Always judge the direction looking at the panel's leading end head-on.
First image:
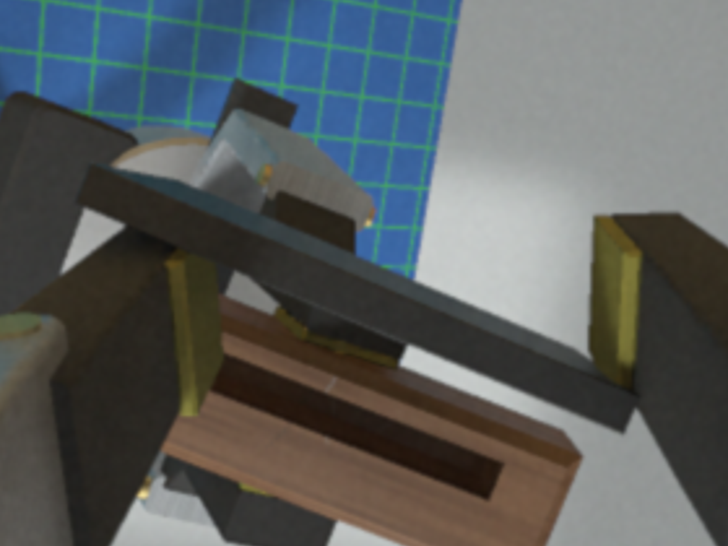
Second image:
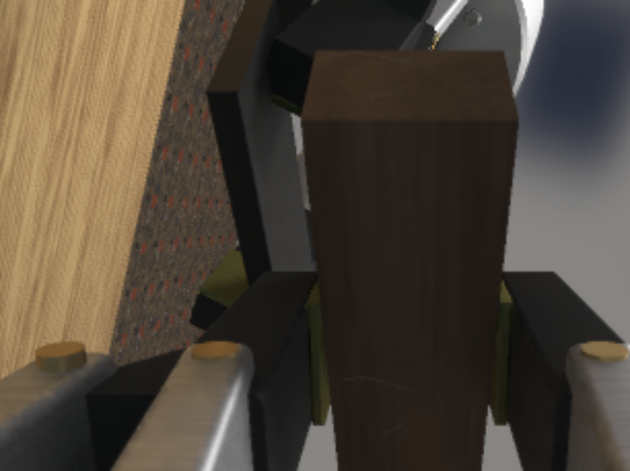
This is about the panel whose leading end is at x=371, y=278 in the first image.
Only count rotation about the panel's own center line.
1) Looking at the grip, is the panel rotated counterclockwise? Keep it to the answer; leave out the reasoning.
yes

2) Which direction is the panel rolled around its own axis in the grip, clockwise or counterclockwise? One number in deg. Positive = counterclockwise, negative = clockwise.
24.3
